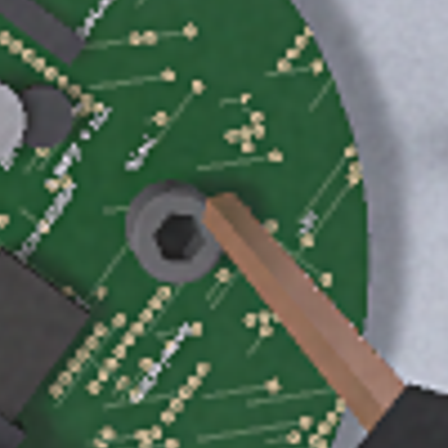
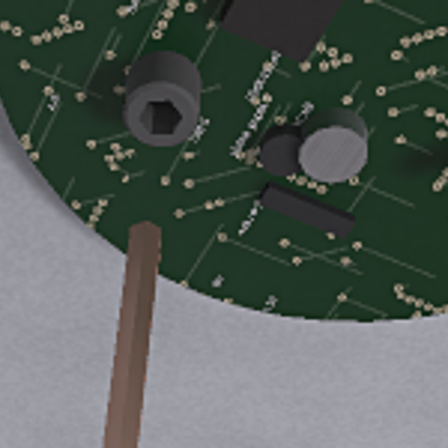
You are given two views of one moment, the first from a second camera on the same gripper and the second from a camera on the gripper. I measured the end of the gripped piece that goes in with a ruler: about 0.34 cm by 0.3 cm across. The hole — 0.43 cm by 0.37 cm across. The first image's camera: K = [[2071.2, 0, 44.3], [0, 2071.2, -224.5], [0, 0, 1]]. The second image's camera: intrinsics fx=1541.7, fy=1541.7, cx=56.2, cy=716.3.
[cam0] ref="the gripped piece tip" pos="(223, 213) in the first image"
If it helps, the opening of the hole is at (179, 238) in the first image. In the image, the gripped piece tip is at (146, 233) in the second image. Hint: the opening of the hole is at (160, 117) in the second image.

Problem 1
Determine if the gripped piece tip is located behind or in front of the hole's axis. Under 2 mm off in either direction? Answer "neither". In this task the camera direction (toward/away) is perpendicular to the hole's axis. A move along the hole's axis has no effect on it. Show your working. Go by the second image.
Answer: The second image: tip at (146, 233), hole at (160, 117)
The first image: tip at (223, 213), hole at (179, 238)
Let g be the gap along the axis, d the offset away from the second image's camera, and s the offset to the right in the second image
s ≈ -0.2 mm
In the second image it looks 10.3 mm out along the axis: 0.61 g + 0.8 d = 10.3
In the first image it looks 0.6 mm out along the axis: 0.25 g - 0.57 d - 0.78 s = 0.6
Solving: g = 11.4 mm, d = 4.2 mm
Final answer: behind
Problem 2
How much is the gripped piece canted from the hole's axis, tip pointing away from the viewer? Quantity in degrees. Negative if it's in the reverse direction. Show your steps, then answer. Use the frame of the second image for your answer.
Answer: If it were straight, the gripped piece would be seen about 41° from end-on
It's seen about 40° from end-on
Its back end leans 41 - 40 = 1° toward the viewer, so its tip points away from the viewer
Final answer: 1
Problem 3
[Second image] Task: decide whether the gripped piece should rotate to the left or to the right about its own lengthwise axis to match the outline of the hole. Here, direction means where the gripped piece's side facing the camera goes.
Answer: right
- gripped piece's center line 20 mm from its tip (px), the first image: (280, 281)
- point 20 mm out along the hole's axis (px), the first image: (224, 298)
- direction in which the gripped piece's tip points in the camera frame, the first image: [-0.10, 0.00, 1.00]
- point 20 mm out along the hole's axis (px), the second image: (145, 262)
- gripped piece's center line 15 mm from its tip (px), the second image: (132, 345)
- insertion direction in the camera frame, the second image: [0.10, -0.85, 0.52]
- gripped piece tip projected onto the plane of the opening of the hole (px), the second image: (154, 155)
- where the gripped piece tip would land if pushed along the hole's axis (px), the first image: (198, 186)
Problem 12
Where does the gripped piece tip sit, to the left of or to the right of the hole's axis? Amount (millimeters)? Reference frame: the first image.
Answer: 1.5 mm right
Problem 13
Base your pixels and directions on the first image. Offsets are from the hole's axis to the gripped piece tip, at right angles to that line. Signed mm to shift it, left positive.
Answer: 1.5 mm
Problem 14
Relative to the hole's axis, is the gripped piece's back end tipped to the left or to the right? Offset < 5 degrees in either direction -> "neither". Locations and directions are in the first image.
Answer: neither
